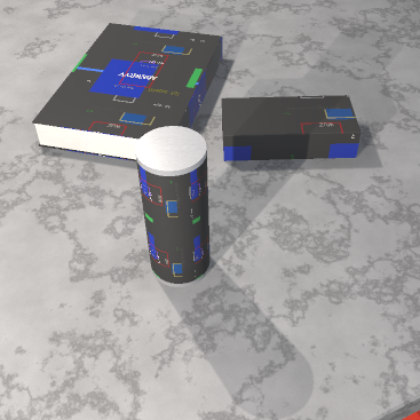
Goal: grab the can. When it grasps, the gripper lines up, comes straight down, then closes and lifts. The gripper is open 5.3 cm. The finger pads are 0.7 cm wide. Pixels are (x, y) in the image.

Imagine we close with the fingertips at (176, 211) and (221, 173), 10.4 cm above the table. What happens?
A finger catches its edge, and pushes it aside.
